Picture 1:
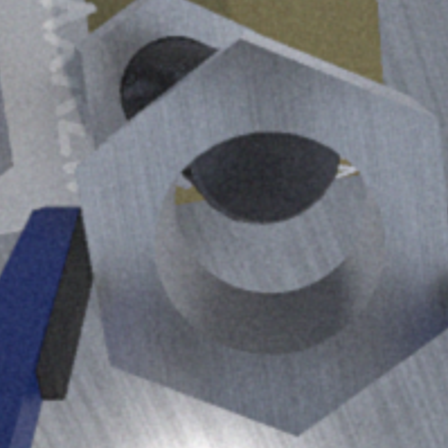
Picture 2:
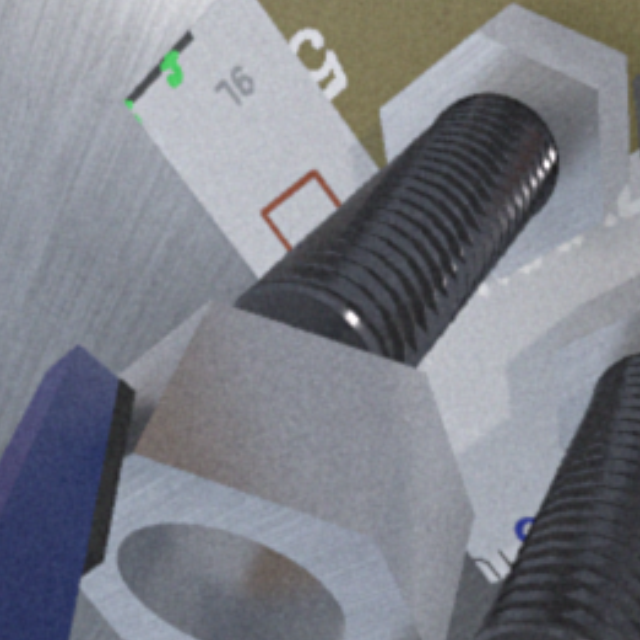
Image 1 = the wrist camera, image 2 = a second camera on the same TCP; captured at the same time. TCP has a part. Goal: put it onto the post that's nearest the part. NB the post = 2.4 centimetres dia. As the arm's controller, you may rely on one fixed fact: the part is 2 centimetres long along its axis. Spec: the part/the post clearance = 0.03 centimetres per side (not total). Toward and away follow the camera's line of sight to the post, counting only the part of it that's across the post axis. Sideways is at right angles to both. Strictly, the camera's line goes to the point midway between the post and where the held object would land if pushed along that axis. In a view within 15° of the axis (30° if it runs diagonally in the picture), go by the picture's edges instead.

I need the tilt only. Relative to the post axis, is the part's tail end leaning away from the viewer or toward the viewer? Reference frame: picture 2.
Away

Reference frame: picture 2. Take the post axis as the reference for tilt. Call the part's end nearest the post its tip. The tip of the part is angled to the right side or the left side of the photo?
It is angled to the left side.
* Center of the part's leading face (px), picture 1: [270, 201]
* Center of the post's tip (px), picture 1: [268, 147]
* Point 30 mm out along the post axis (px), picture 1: [343, 192]
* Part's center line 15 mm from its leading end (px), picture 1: [270, 232]
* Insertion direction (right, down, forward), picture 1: [-0.28, -0.17, 0.94]
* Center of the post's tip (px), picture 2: [298, 369]
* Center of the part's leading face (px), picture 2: [287, 446]
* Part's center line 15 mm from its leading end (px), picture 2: [245, 554]
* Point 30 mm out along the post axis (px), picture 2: [168, 510]
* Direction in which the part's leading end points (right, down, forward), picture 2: [0.31, -0.75, 0.59]
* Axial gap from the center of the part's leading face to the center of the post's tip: 14.2 mm
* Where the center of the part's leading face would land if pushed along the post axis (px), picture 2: [340, 384]
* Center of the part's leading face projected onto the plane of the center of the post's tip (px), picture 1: [242, 179]

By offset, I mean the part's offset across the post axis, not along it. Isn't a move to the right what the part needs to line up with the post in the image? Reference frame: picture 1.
Yes
